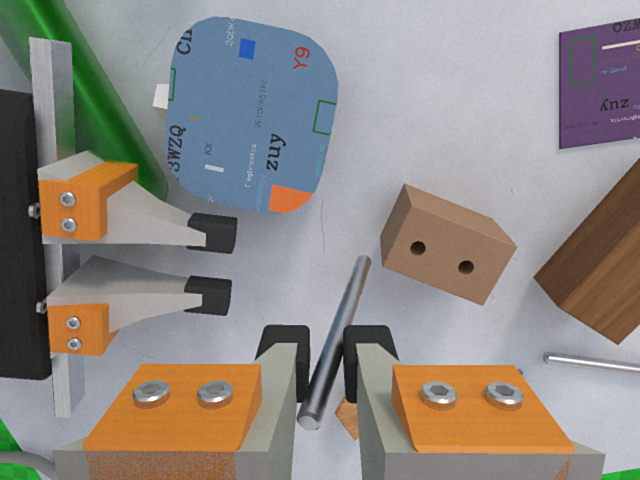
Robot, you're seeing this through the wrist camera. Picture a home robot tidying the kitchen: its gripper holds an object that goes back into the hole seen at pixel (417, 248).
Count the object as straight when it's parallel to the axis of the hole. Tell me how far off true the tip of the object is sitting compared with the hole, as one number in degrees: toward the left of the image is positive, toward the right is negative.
-9°
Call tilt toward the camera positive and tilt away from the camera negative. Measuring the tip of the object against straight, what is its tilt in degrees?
+5°
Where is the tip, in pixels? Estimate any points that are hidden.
[364, 260]
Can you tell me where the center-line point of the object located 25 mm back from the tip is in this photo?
[349, 303]
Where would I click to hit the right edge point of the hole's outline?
[425, 247]
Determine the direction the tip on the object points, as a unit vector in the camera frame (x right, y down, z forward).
[0.25, -0.43, 0.87]
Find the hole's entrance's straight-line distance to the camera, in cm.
15.4 cm
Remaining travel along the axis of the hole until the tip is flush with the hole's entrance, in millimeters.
9.4 mm
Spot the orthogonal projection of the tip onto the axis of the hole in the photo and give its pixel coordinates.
[421, 258]
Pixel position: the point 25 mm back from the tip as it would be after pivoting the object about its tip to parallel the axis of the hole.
[363, 295]
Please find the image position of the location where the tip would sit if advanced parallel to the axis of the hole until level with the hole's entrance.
[364, 250]
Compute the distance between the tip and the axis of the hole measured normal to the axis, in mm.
18.0 mm
